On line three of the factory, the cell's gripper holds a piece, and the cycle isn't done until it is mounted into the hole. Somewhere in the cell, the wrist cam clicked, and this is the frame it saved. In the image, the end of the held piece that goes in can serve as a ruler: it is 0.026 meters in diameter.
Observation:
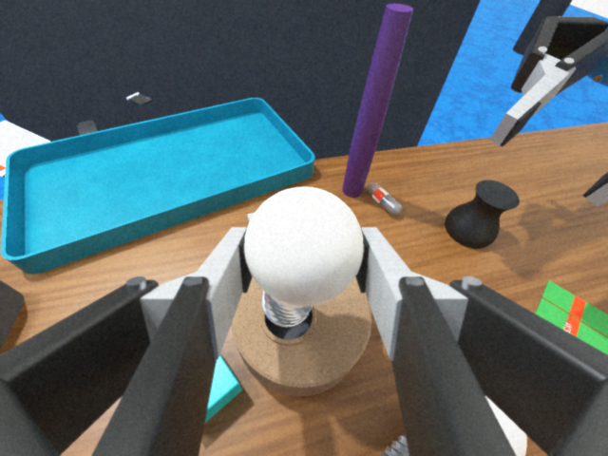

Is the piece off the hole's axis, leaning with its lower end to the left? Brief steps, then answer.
Lower end at (286, 304)
50 mm back along its center line: (302, 252)
If it were straight, that would be at (287, 251)
The difference has a component of 14.4 px to the right
At about 2.52 px/mm, that's 14.4 / 2.52 = 5.7 mm
Its back end leans asin(5.7 / 50) = 7° that way, so its lower end points to the left
=> Yes
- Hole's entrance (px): (288, 315)
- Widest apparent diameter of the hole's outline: 48 px
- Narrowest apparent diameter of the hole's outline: 46 px
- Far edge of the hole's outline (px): (289, 292)
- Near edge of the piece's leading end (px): (285, 326)
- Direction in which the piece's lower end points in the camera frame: [-0.17, 0.62, 0.77]
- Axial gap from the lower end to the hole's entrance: 11.7 mm
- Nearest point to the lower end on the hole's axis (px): (288, 306)
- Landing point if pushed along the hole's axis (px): (286, 312)
